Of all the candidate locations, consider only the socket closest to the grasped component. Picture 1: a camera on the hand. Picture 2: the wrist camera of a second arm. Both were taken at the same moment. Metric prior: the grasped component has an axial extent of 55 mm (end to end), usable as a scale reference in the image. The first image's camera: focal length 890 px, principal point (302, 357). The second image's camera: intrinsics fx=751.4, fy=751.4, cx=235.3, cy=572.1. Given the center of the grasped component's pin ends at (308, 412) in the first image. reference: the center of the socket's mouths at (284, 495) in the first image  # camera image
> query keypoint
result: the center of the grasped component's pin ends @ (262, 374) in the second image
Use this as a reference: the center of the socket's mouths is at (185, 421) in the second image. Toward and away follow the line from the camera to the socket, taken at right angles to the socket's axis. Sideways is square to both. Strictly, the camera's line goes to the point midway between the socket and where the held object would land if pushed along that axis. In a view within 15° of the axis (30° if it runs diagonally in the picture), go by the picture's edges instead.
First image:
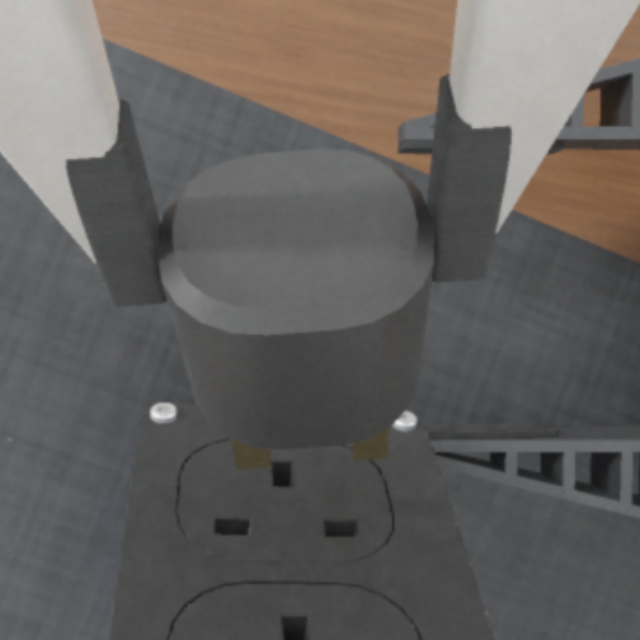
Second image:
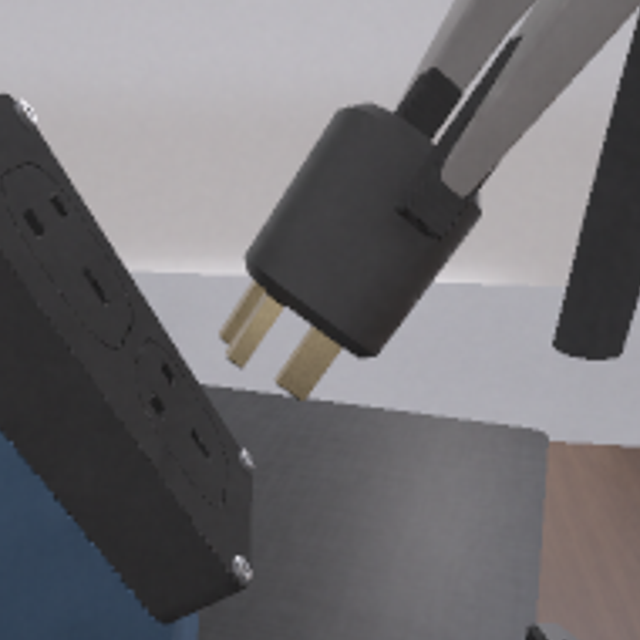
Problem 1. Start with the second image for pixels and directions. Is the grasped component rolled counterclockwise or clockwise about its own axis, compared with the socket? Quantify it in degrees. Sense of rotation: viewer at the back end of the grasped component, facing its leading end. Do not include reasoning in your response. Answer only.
0°
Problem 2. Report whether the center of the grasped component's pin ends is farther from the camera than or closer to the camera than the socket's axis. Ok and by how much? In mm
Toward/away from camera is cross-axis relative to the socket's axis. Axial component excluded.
3 mm closer
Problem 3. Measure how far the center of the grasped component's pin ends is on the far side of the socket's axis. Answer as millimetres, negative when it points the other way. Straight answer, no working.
-3
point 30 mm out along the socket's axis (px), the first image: (297, 375)
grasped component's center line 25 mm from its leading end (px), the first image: (302, 339)
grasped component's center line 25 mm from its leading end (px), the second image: (328, 279)
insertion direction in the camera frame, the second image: [-0.86, 0.41, 0.31]
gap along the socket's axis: 23 mm
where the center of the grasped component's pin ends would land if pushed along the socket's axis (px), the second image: (180, 420)
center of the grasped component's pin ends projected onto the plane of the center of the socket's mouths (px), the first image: (298, 501)
